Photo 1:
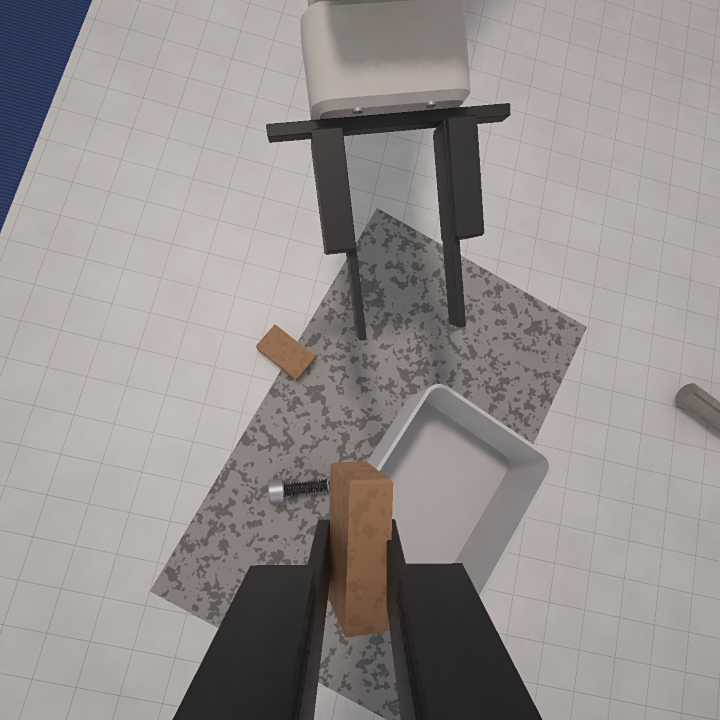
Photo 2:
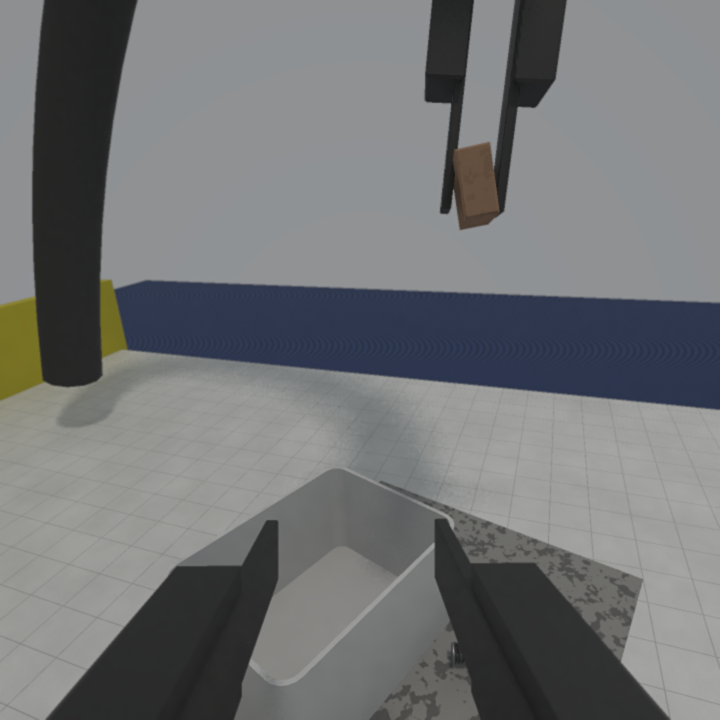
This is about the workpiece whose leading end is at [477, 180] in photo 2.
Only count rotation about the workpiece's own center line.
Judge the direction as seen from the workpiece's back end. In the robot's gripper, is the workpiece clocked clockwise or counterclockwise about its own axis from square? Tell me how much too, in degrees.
clockwise, 15°
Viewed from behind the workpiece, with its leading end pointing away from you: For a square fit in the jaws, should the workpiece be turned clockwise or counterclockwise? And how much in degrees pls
counterclockwise, 15°
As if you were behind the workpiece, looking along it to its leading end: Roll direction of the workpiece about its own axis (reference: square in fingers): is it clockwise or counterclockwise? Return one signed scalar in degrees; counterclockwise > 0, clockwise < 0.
-15
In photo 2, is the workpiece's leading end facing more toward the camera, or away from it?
toward
